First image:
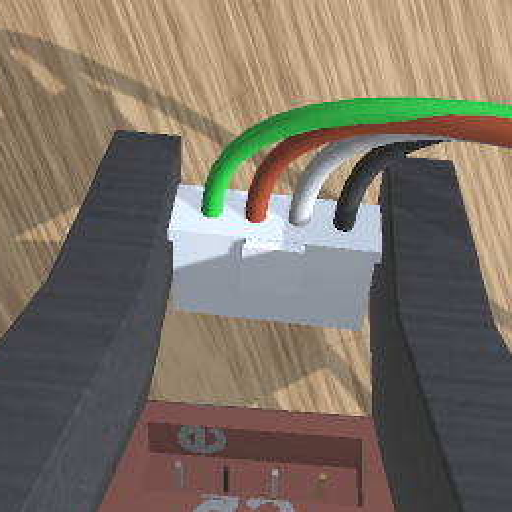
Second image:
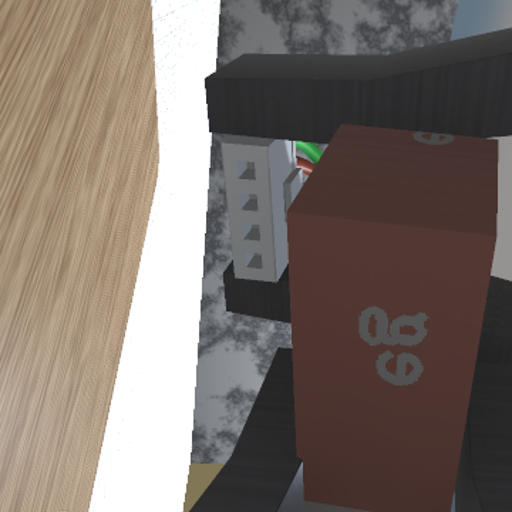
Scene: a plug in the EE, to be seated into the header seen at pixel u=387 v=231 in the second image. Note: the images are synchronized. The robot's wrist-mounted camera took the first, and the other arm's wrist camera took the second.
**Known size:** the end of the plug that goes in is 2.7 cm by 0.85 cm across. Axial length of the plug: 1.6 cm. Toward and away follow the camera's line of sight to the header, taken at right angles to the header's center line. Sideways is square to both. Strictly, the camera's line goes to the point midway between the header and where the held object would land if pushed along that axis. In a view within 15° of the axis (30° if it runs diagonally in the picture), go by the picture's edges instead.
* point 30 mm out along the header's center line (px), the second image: [407, 166]
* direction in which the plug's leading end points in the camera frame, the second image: [-0.15, 0.53, -0.84]
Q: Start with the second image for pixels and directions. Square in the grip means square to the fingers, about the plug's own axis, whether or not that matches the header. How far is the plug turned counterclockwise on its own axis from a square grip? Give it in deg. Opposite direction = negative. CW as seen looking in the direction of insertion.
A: -1
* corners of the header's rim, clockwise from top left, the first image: [146, 422], [361, 438], [363, 507], [132, 489]
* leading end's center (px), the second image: [250, 217]
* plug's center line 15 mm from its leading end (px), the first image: [276, 224]
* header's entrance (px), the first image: [250, 463]
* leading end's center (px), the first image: [270, 298]
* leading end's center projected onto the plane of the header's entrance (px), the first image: [269, 301]
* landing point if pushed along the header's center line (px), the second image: [248, 218]
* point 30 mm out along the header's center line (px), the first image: [254, 297]
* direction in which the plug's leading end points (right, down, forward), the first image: [-0.06, 0.82, 0.56]
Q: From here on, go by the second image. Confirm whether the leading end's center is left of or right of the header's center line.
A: left
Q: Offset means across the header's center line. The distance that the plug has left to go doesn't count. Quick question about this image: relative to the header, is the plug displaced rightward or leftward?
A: It's displaced leftward.
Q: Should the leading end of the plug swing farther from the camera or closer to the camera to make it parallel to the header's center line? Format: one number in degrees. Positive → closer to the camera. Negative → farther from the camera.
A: -2
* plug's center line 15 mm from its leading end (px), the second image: [273, 186]
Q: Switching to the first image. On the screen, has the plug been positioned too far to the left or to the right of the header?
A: It has been positioned too far to the right.
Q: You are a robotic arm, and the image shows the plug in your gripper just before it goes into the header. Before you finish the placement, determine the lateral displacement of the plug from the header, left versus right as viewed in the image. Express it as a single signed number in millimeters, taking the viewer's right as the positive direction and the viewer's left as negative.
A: +1.9 mm
